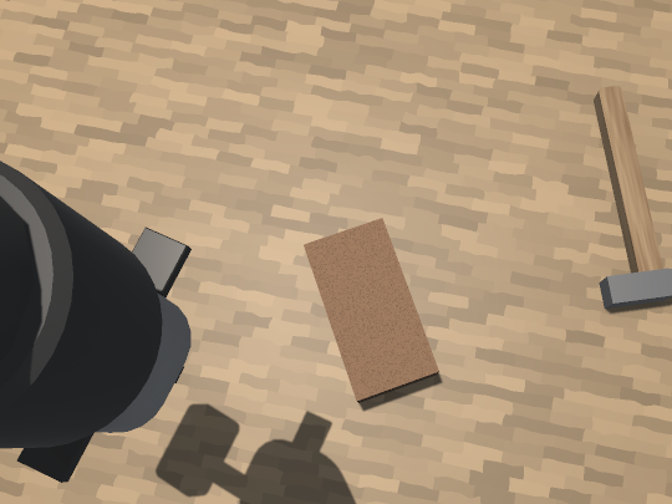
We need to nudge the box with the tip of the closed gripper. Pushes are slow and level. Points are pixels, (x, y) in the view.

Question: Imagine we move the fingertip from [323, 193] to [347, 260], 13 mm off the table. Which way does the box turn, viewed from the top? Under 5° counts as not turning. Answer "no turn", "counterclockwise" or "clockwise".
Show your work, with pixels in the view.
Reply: In the view, it goes mostly down.
The center of mass is at [370, 310].
The push's line passes through the center of mass.
Pushing down, through the center of mass, slides it with almost no turn.
Answer: no turn
